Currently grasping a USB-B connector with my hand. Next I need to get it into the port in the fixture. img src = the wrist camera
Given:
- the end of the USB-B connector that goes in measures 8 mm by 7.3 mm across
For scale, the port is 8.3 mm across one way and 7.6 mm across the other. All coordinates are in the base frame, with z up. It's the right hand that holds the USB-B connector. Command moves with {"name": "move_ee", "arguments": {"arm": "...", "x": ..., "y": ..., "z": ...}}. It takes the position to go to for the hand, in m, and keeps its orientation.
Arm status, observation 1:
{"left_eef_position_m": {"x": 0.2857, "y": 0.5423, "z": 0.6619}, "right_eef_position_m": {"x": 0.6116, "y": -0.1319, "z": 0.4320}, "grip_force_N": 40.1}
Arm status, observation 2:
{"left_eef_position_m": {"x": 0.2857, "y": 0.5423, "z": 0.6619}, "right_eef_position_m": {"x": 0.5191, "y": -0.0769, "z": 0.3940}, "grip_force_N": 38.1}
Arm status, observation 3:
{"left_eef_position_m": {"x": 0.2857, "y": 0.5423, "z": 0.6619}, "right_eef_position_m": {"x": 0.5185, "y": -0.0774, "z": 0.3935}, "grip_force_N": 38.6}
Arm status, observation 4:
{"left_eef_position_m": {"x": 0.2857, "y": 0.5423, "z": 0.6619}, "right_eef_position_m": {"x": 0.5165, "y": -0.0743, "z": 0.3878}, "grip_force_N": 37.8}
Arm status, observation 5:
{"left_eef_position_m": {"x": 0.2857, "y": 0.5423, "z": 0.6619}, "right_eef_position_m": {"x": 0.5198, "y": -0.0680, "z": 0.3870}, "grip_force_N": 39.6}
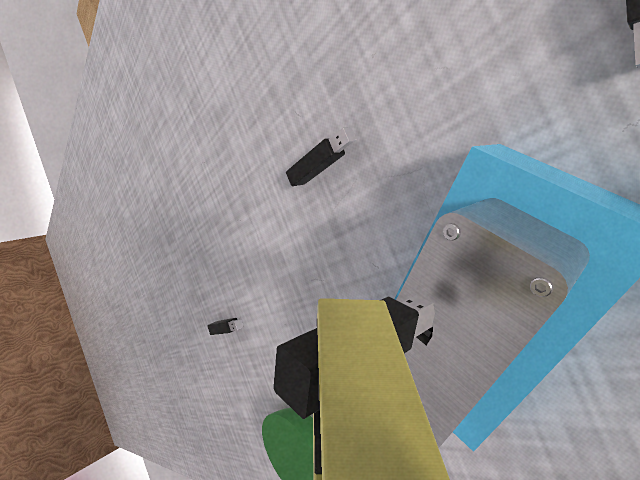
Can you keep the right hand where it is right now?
{"name": "move_ee", "arguments": {"arm": "right", "x": 0.5198, "y": -0.0680, "z": 0.3870}}
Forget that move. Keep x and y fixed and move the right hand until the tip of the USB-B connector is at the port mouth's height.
{"name": "move_ee", "arguments": {"arm": "right", "x": 0.5198, "y": -0.0680, "z": 0.3792}}
